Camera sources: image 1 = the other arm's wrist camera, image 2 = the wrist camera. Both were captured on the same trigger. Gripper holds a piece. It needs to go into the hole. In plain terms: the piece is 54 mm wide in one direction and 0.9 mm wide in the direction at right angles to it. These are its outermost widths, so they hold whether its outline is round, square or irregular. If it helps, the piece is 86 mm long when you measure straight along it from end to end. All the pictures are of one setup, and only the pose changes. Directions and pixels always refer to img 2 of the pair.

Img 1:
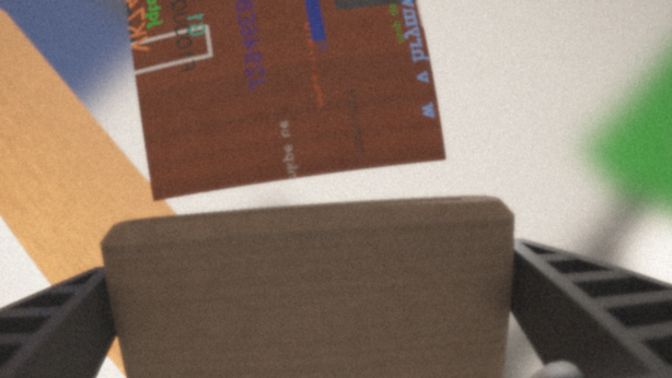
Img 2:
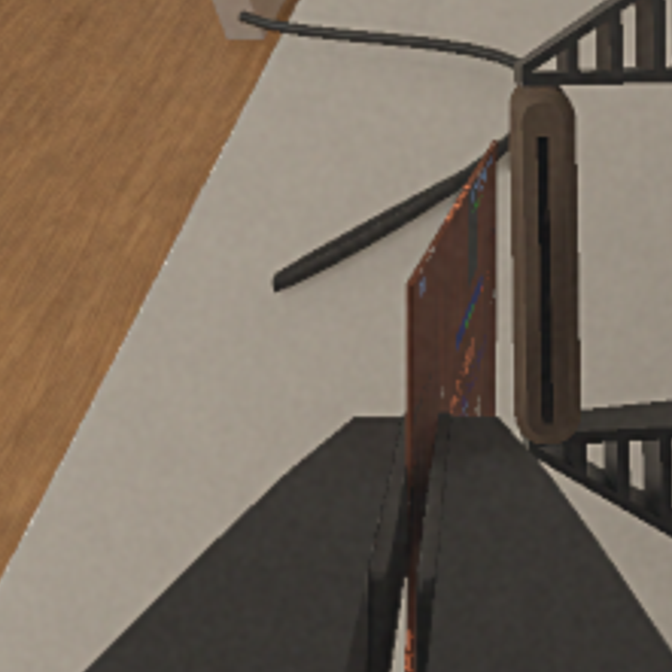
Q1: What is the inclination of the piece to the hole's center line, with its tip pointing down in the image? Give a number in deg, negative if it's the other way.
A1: -3.9
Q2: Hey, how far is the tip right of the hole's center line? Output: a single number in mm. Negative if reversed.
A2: -10
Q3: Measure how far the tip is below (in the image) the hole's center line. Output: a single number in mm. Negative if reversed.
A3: -1
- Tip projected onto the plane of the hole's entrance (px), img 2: (494, 276)

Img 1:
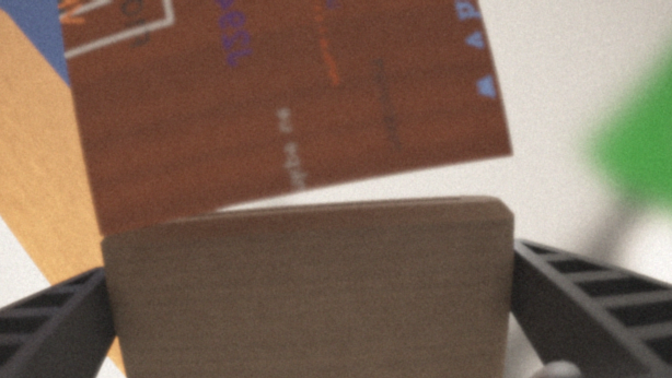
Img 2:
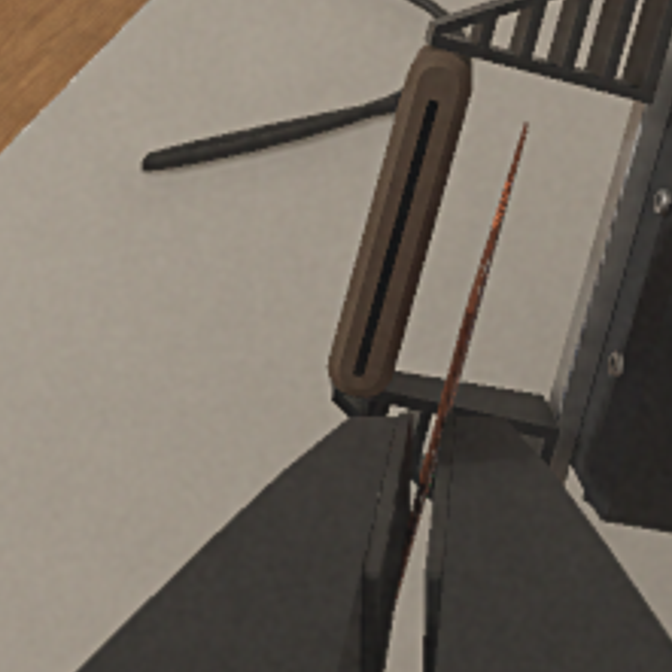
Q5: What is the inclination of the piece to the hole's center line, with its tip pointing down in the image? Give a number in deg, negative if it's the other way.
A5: -5.2
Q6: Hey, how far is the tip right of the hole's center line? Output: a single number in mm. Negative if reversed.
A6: 18
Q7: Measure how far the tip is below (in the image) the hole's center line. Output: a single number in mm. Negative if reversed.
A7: 3
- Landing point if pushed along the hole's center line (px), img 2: (490, 251)
